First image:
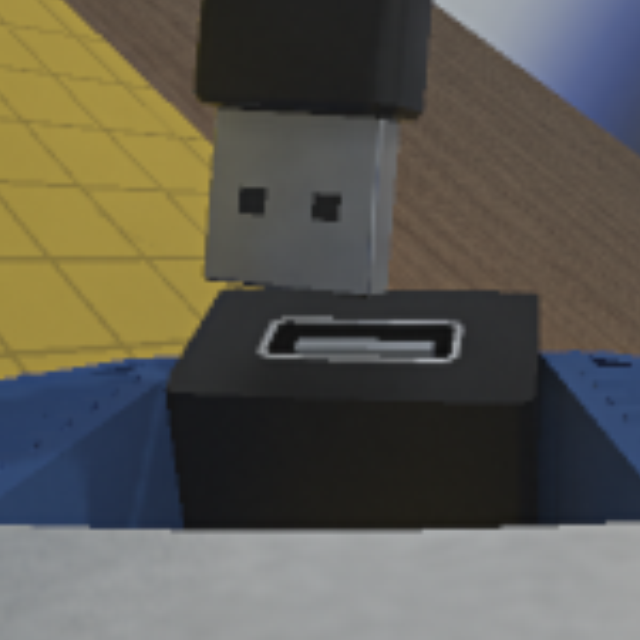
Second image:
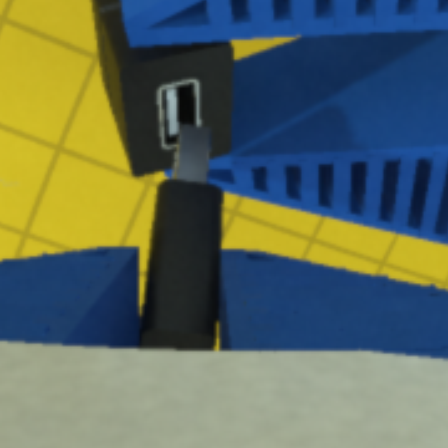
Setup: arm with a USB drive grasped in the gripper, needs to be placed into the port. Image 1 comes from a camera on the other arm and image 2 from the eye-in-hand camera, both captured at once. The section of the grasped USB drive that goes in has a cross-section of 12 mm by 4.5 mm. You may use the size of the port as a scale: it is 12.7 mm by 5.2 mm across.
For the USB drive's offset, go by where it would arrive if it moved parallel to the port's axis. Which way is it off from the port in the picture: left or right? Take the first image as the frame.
Left
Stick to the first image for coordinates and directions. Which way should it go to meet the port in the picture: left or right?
Right
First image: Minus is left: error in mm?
-4.4 mm
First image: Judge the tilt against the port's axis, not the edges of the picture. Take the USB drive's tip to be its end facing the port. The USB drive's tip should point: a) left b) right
b
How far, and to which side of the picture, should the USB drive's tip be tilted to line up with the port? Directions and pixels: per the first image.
8° to the right
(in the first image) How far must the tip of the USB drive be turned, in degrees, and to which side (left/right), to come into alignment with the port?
8 degrees, right
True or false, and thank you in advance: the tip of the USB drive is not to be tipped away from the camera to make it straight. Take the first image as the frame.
False
